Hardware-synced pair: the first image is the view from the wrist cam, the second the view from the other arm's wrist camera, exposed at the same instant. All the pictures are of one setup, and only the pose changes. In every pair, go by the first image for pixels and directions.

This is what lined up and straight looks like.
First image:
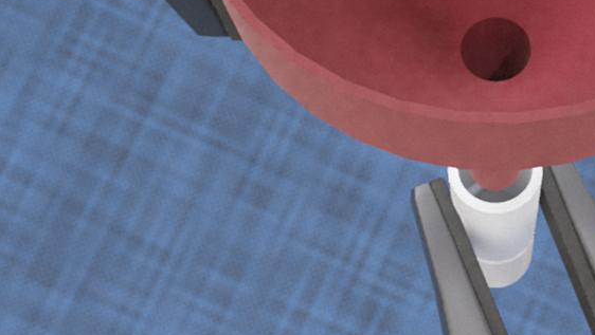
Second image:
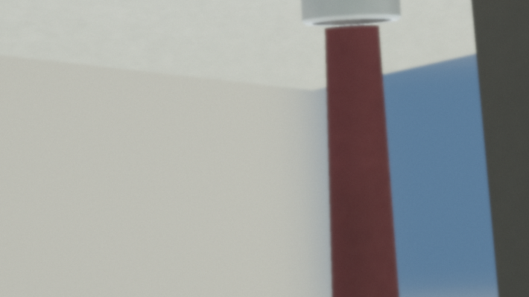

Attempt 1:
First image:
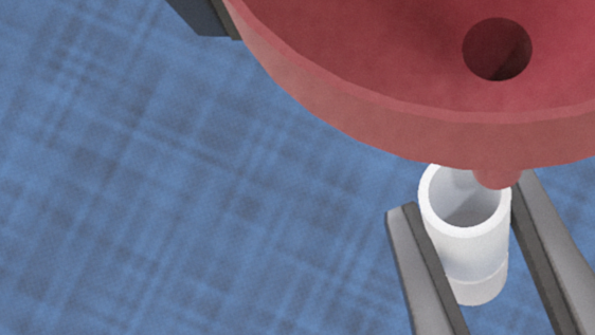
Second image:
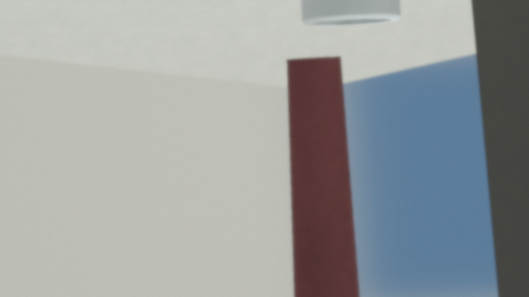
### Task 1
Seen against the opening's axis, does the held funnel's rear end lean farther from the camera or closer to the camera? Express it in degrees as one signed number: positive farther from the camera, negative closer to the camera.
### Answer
0.0
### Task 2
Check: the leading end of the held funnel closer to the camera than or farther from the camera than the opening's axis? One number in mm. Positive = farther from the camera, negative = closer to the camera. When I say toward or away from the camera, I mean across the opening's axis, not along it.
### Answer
+2.4
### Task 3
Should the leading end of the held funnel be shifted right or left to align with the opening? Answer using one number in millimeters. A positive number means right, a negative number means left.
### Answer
-4.9

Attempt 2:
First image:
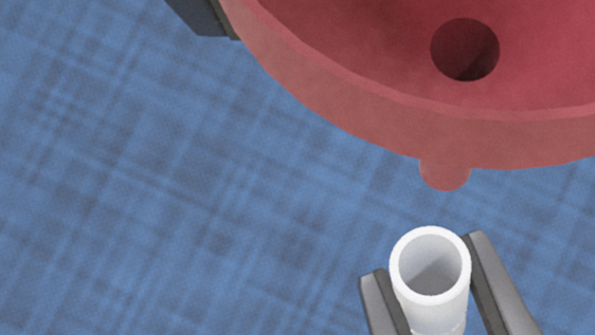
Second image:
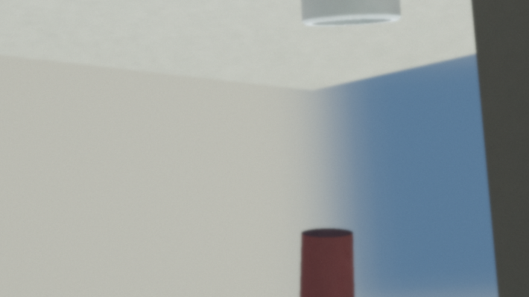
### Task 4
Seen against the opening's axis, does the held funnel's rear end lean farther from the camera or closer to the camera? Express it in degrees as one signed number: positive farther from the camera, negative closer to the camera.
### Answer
0.0
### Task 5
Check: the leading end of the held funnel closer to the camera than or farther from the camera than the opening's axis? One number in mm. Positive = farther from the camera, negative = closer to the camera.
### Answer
+6.8
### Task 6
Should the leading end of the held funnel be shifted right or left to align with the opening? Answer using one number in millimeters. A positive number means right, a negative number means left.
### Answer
-2.6

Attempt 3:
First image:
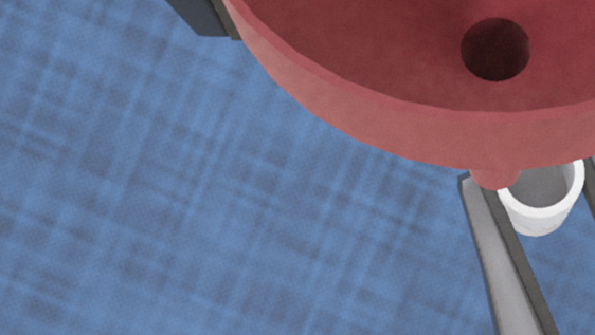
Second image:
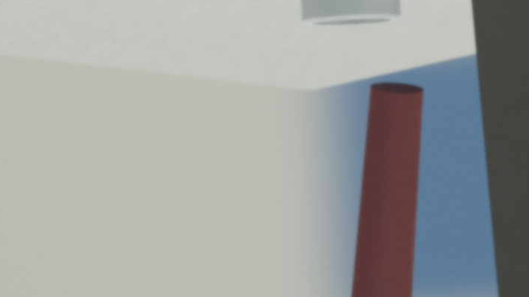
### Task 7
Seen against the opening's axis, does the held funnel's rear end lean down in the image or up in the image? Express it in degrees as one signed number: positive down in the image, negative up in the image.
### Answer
-12.4
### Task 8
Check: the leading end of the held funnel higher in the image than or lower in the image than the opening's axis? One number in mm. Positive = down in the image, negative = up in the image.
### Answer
0.0
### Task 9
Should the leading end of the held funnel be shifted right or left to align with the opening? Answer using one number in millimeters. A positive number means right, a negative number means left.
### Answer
+6.5

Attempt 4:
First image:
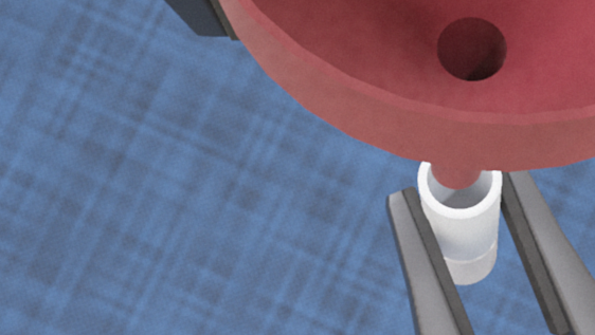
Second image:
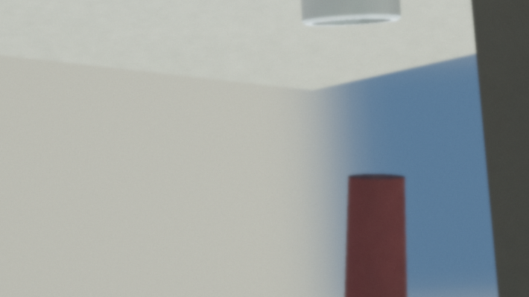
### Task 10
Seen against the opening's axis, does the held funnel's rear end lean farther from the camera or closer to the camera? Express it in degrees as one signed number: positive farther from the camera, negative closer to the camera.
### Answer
-0.3
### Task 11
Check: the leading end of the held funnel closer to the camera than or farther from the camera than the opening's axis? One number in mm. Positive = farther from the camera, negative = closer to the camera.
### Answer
-5.1
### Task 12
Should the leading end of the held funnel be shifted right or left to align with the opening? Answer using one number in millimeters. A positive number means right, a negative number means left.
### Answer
+0.4

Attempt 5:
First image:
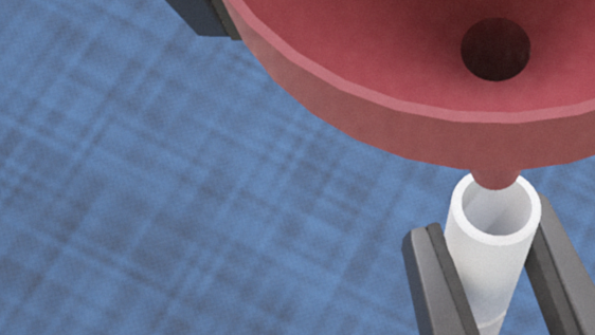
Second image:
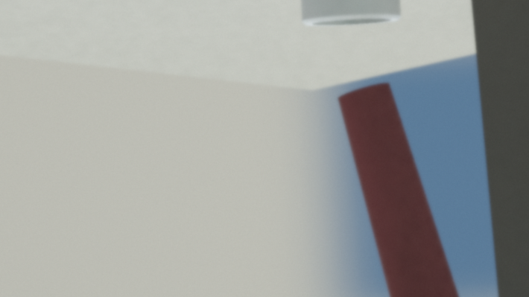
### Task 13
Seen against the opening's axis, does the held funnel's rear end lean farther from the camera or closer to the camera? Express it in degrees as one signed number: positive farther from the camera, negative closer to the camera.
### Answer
-15.4
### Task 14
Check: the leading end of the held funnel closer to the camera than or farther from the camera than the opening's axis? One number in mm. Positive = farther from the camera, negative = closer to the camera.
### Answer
+0.3
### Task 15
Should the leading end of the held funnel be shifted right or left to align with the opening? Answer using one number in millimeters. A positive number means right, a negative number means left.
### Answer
+1.8
